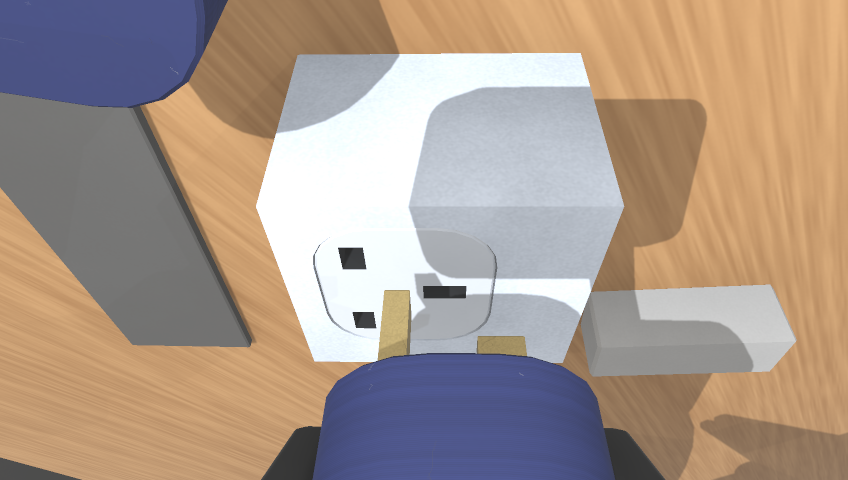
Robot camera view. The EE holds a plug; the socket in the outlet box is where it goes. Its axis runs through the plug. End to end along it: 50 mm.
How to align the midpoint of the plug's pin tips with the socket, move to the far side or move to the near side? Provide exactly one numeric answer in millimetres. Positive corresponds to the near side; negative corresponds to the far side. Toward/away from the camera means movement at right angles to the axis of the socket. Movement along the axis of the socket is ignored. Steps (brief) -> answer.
Leading end at [456, 340], socket at [406, 292]
Gap along the axis ≈ 13.9 mm
Pushed straight in, it lands at [455, 275]
Its miss has a component of 17.3 px to the near side
Scale that way ≈ 2.9 px/mm
Offset = 17.3 / 2.9 = 6.0 mm
So: -6.0
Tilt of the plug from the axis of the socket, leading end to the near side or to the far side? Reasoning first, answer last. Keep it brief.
Leading end at [456, 340]
20 mm back along its center line: [459, 452]
If it were straight, that would be at [459, 458]
The difference has a component of 5.1 px to the near side
At about 2.16 px/mm, that's 5.1 / 2.16 = 2.4 mm
Its back end leans asin(2.4 / 20) = 7° that way, so its leading end points to the far side
So: far side
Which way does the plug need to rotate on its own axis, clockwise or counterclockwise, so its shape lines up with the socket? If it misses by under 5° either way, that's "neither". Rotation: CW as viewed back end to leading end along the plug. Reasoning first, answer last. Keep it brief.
Across its leading end, its midline runs from [390, 340] to [523, 340]
Matched to the socket, that would run from [390, 340] to [523, 341]
So it's rolled about 1° counterclockwise
So: neither
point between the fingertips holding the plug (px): [459, 441]
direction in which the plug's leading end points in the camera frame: [0.02, -0.70, 0.71]
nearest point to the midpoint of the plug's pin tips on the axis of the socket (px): [404, 356]
